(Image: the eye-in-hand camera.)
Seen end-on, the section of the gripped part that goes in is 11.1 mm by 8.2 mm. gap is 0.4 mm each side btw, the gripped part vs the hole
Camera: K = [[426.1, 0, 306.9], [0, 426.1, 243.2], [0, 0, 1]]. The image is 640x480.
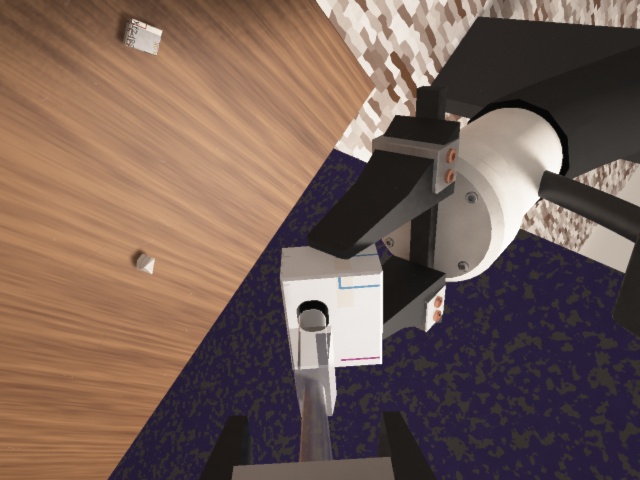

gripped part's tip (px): (312, 323)
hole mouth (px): (312, 316)
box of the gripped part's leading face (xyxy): [299, 309, 325, 336]
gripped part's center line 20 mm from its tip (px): (313, 372)
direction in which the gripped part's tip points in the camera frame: [-0.01, -0.50, 0.87]
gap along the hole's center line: 6.4 mm
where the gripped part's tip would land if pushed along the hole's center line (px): (311, 310)
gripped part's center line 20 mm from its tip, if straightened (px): (313, 372)

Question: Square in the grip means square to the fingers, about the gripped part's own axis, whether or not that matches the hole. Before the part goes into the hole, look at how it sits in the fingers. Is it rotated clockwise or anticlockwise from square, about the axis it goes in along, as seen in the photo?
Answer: It's rotated anticlockwise from square.

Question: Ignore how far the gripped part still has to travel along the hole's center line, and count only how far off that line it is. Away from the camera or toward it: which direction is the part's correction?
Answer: Away from the camera.

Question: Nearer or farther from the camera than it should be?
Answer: nearer
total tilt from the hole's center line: 0°
